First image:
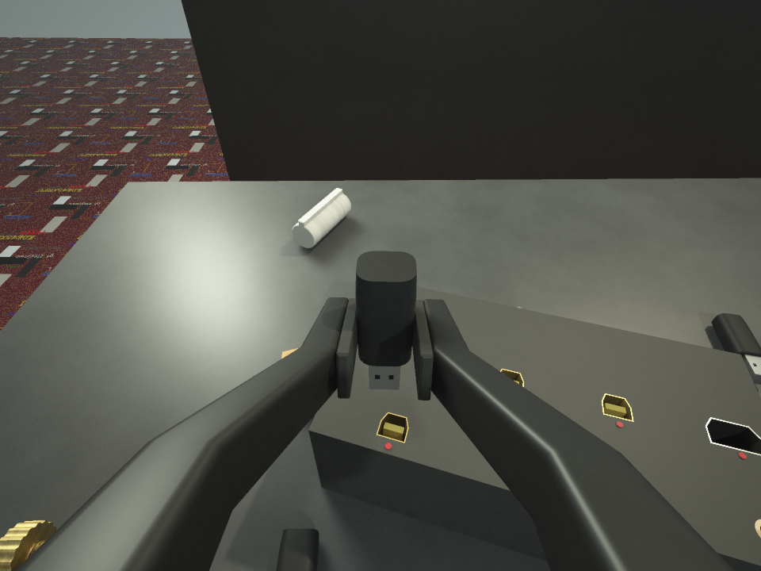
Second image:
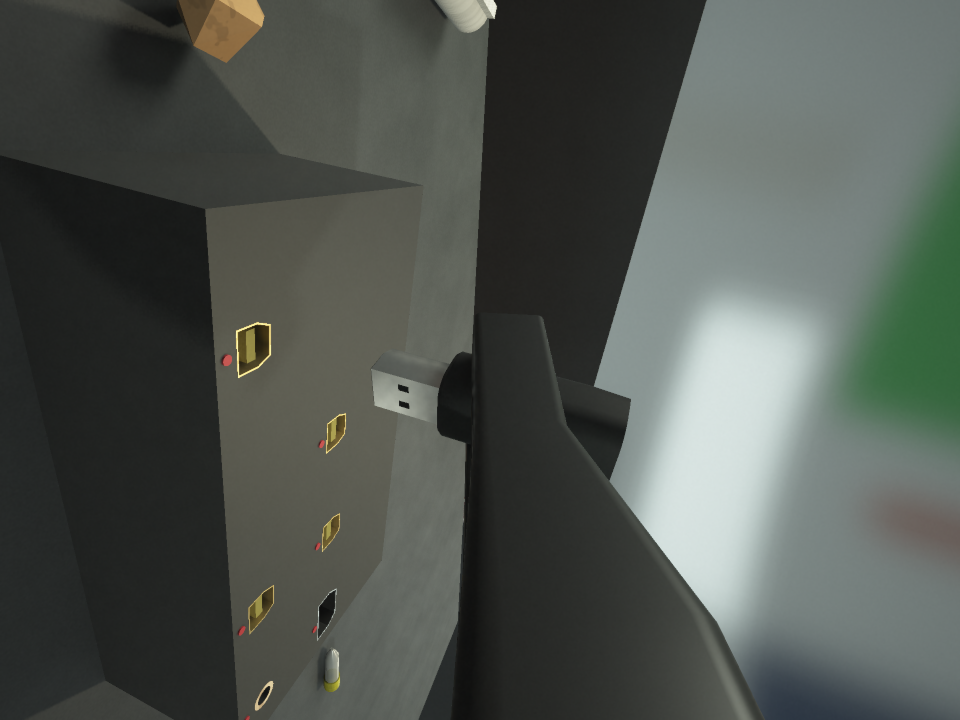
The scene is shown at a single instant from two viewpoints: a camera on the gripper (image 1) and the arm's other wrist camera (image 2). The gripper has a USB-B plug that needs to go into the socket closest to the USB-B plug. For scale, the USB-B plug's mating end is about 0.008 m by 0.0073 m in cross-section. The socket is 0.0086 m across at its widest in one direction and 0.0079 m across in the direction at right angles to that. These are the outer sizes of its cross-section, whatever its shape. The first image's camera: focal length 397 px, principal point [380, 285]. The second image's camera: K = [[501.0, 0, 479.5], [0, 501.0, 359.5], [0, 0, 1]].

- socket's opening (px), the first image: [393, 426]
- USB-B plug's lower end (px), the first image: [384, 378]
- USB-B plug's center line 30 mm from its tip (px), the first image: [385, 298]
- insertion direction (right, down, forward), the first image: [-0.01, 0.73, 0.68]
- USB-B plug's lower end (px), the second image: [382, 373]
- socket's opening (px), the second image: [254, 347]
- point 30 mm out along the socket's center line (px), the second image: [400, 395]
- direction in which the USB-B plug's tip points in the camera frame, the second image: [-0.94, -0.25, 0.21]
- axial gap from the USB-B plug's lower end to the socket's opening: 26.7 mm
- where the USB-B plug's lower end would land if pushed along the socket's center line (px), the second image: [250, 330]
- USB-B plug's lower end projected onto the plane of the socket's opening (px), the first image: [382, 426]

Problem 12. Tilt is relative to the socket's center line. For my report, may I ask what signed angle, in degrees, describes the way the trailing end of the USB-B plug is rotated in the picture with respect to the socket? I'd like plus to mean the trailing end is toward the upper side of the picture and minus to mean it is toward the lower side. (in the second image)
+1.9°

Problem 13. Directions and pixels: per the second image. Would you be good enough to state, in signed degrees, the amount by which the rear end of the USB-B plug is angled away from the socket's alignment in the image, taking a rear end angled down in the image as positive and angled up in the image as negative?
-1.9°

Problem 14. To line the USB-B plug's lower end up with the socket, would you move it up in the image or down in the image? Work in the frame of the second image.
down

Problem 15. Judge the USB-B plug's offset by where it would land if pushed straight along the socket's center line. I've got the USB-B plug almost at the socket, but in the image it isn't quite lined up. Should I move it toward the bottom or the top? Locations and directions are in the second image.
bottom

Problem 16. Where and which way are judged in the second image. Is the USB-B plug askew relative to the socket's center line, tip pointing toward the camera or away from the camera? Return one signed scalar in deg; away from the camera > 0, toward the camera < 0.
-1.1

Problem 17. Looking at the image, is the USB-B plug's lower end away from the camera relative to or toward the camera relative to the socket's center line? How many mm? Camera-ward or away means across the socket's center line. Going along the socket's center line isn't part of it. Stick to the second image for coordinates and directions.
toward, 2.6 mm

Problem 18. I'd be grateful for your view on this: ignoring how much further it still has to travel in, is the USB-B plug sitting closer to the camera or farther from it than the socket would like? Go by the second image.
closer

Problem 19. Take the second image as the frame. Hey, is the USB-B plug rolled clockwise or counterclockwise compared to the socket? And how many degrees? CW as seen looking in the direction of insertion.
counterclockwise, 15.2 degrees
